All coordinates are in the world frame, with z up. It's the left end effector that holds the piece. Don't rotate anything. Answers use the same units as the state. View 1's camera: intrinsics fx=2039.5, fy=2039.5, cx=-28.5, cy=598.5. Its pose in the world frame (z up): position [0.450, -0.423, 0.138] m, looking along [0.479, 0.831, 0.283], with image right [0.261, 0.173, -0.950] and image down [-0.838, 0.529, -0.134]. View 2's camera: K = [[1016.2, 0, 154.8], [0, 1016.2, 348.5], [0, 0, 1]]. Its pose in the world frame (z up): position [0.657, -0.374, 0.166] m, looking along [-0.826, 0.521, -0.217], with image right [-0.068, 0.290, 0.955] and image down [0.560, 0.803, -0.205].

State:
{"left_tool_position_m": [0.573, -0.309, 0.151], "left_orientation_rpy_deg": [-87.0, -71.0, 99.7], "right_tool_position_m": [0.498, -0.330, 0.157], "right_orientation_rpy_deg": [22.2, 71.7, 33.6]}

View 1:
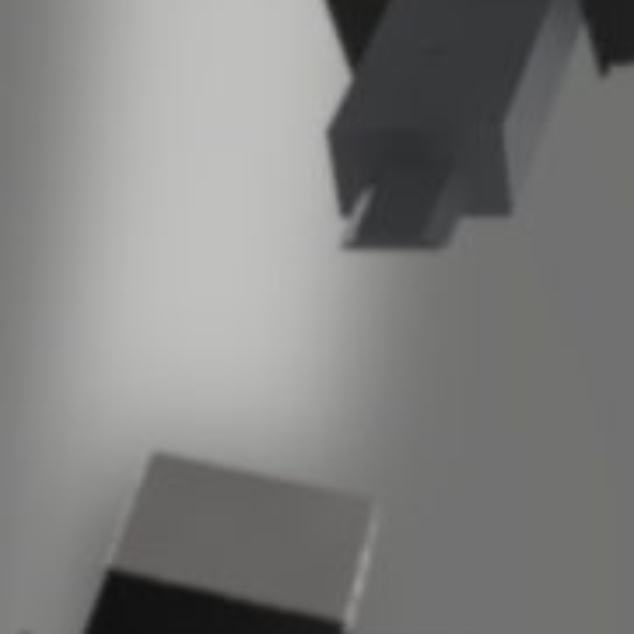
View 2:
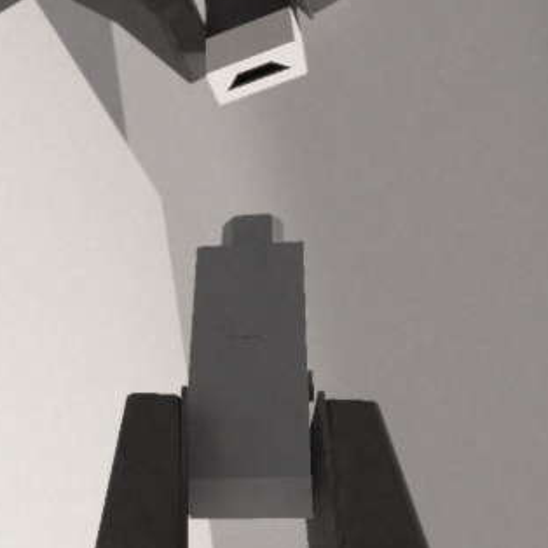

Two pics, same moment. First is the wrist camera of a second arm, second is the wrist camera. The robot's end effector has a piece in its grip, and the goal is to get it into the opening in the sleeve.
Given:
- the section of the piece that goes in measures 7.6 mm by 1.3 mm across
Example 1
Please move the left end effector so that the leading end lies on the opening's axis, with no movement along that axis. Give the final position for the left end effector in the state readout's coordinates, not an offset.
[0.573, -0.311, 0.153]
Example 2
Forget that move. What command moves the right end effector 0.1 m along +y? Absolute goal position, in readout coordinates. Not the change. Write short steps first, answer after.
Now at [0.498, -0.330, 0.157]
Move by [0.000, 0.100, 0.000]
x: 0.498 + 0.000 = 0.498
y: -0.330 + 0.100 = -0.230
z: 0.157 + 0.000 = 0.157
Answer: [0.498, -0.230, 0.157]
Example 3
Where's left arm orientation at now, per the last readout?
[-87.0, -71.0, 99.7]
